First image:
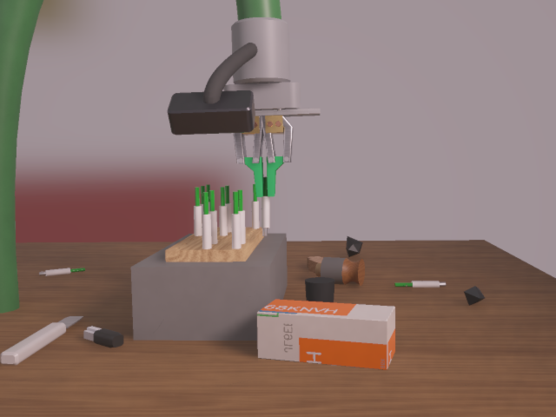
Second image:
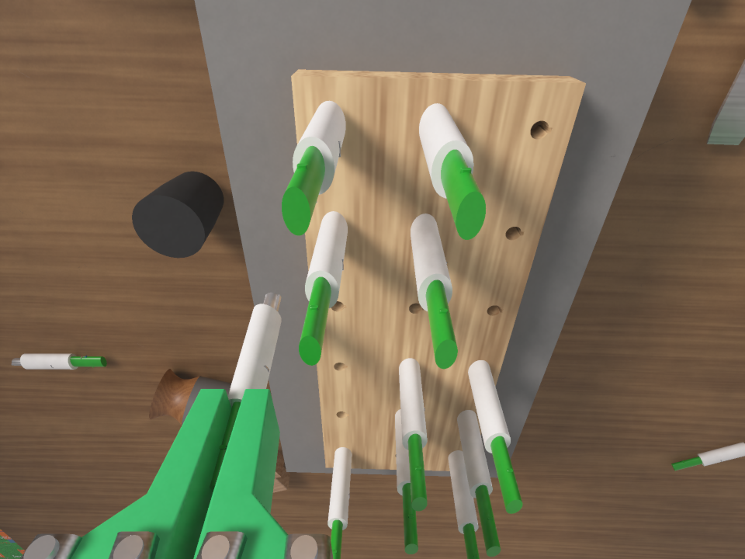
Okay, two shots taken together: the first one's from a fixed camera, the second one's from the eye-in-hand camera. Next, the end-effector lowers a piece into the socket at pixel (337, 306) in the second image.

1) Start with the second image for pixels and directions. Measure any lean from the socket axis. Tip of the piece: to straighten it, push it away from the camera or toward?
Away

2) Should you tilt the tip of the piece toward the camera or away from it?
away

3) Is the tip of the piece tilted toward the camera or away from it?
toward

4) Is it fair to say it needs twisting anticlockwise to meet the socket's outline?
No

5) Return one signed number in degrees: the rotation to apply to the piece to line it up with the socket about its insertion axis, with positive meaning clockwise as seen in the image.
13.6

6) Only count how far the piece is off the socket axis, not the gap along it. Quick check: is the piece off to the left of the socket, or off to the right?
It's off to the left.

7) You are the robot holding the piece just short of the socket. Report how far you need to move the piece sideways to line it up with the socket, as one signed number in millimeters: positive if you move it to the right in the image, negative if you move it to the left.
+21.8 mm

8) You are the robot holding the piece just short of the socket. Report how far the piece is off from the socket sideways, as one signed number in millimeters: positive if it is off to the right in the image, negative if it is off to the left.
-21.8 mm

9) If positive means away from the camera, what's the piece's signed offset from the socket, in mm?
-0.7 mm

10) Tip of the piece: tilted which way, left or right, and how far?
2.7° to the left

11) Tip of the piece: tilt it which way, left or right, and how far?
2.7° to the right
